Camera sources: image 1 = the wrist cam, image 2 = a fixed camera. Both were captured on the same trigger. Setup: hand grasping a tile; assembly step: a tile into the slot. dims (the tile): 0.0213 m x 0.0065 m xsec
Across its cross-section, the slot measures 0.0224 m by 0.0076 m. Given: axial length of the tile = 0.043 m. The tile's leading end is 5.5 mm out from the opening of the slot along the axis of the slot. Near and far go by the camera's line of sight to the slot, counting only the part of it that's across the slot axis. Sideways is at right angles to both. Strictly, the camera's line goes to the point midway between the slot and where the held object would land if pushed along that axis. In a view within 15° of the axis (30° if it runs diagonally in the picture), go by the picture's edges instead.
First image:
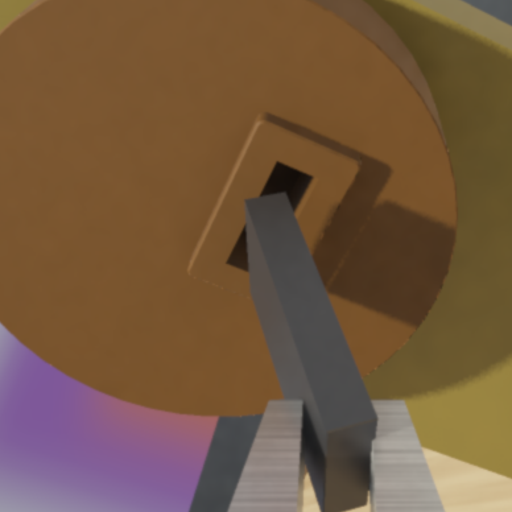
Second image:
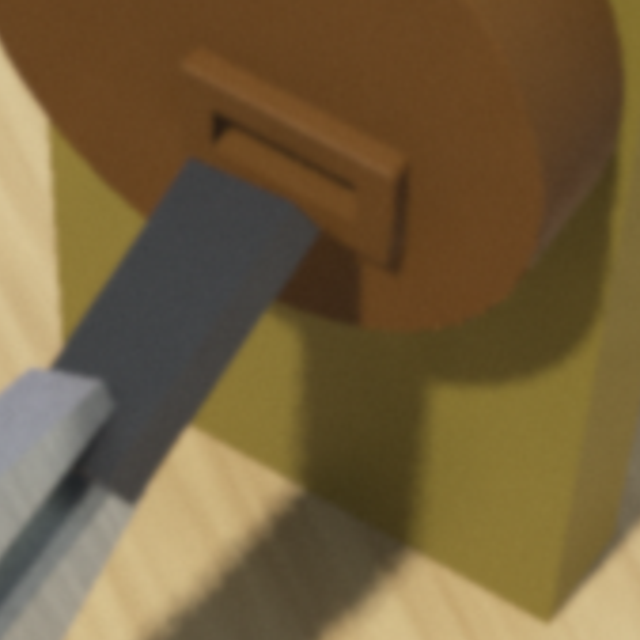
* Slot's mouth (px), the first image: [270, 222]
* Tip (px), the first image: [266, 243]
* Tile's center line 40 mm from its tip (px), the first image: [341, 450]
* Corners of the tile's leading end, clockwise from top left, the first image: [244, 198], [285, 191], [286, 283], [250, 291]
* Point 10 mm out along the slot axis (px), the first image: [266, 254]
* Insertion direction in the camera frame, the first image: [0.00, -0.53, 0.85]
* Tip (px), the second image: [255, 192]
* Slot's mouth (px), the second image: [283, 166]
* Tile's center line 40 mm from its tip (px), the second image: [83, 447]
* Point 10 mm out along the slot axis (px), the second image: [241, 218]
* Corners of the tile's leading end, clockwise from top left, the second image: [190, 156], [294, 202], [321, 229], [216, 182]
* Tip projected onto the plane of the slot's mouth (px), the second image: [277, 164]
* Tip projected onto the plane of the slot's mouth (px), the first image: [269, 226]
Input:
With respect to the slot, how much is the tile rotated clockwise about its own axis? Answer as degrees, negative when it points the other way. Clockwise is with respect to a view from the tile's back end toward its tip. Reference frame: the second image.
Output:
-26
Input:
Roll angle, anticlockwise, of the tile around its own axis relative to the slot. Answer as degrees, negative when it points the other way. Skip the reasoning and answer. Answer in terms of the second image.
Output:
26
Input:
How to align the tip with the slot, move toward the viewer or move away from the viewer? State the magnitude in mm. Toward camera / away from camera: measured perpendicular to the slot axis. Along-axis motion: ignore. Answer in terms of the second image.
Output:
0 mm
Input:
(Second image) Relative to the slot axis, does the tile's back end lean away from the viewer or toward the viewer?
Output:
Away
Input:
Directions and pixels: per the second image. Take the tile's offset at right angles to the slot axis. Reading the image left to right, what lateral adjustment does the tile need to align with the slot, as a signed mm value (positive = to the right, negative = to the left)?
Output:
+1 mm
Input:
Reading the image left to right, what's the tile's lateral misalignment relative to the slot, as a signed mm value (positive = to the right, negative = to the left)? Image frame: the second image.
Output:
-1 mm
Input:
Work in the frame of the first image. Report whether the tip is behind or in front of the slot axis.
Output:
Behind
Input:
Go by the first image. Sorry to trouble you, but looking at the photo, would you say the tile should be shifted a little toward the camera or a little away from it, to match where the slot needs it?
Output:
toward
